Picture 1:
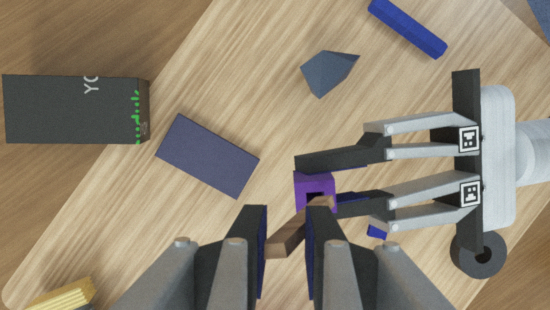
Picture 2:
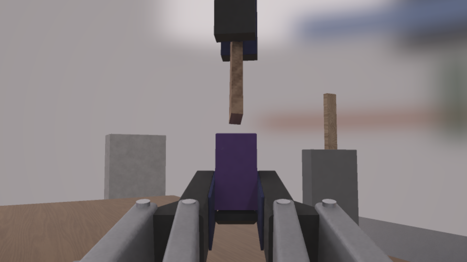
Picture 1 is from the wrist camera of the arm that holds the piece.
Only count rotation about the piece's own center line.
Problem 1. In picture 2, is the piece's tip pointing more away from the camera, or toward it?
Toward
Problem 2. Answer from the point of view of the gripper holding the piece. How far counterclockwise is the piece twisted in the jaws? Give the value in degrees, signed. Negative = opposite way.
13
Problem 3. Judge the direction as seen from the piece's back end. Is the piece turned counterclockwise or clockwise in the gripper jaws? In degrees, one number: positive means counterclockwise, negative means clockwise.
13
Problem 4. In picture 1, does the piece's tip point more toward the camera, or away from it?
Away
